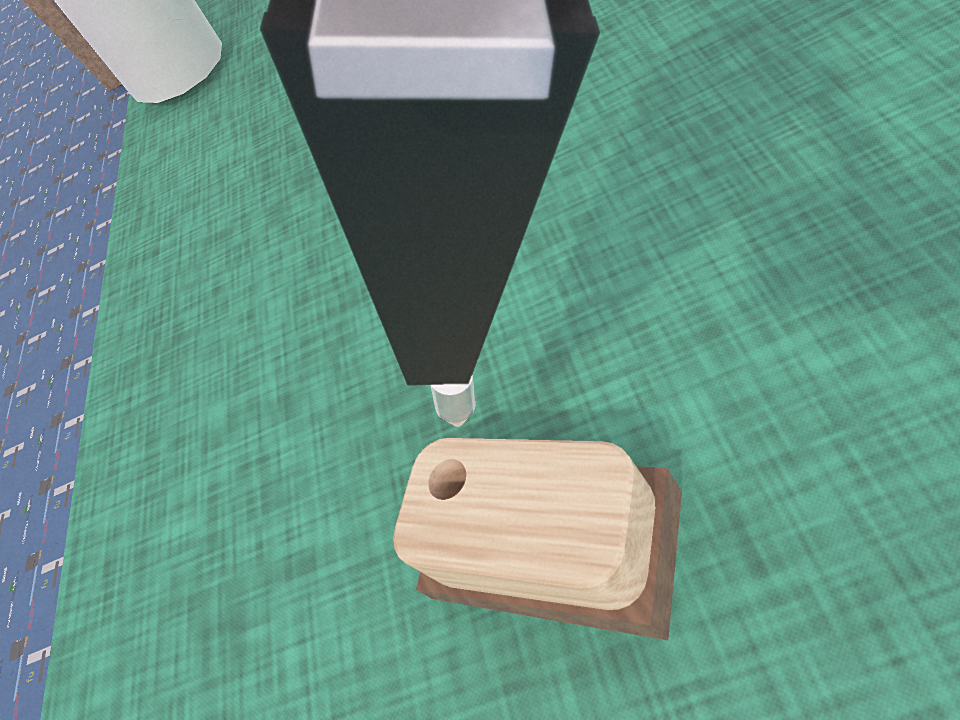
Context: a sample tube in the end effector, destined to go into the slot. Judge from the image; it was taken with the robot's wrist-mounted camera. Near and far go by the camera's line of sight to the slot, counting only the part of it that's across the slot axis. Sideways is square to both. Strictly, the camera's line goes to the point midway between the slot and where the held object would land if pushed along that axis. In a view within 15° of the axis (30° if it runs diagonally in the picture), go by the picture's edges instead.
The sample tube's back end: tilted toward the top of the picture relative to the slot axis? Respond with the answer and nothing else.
yes
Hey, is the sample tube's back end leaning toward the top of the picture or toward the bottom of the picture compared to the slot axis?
up
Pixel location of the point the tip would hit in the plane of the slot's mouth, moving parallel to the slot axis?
(483, 446)
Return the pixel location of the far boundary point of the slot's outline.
(434, 467)
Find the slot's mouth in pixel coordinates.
(447, 479)
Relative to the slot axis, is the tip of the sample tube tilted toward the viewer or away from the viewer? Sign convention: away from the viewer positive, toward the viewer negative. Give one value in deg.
17
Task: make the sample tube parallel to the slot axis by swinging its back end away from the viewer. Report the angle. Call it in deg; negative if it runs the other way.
17
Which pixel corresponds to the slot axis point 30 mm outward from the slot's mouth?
(394, 436)
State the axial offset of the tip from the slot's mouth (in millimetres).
17 mm
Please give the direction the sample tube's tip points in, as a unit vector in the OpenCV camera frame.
[0.05, 0.57, 0.82]
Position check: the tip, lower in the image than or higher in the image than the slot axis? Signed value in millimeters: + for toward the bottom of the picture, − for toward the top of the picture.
-14
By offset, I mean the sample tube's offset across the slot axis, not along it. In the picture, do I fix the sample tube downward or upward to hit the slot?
Fix it downward in the picture.
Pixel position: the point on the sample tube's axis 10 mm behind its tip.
(455, 404)
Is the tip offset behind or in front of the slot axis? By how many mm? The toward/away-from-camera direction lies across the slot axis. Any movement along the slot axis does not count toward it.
in front, 2 mm
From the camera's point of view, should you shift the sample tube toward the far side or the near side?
The far side
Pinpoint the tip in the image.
(457, 422)
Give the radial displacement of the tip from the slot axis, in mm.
15 mm
